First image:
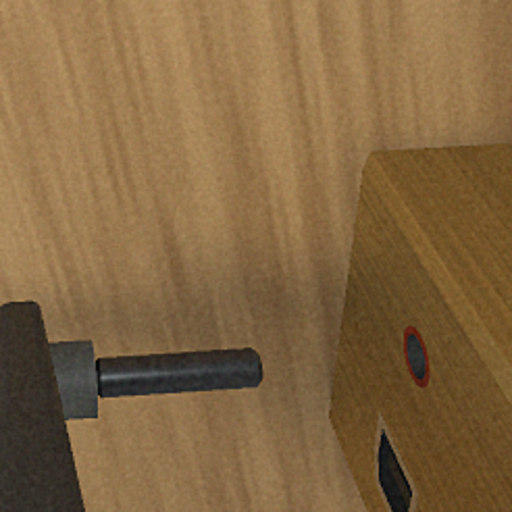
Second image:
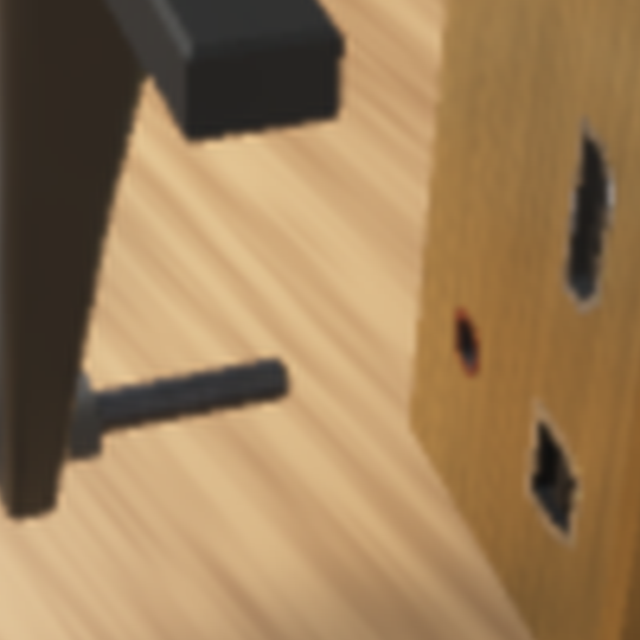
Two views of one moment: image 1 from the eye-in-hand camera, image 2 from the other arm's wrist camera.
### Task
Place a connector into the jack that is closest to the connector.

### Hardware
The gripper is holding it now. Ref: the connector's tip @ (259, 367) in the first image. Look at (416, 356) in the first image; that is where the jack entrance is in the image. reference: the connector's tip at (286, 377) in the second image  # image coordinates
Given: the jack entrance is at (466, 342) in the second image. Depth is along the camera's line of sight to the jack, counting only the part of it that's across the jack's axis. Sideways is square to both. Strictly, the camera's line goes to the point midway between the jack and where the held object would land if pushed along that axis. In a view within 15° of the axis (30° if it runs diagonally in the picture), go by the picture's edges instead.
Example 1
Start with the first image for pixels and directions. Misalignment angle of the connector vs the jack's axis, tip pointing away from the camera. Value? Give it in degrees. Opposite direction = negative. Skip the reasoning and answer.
0
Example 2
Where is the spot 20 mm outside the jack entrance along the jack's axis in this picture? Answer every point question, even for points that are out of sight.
(235, 368)
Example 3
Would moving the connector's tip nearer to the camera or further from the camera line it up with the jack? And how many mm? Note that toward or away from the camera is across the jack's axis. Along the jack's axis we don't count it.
nearer, 0.1 mm
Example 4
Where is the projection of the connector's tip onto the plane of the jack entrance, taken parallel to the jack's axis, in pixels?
(416, 356)
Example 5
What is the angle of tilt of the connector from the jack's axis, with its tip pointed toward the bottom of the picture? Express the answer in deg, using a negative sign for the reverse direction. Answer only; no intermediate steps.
0
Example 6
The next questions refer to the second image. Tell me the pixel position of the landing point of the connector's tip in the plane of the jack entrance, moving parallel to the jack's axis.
(466, 343)
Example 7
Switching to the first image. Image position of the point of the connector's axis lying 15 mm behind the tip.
(121, 376)
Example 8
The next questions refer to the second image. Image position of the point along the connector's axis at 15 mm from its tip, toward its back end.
(124, 407)
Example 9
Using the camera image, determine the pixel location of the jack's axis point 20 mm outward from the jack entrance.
(257, 381)
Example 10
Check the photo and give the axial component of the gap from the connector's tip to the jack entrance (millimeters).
17.3 mm
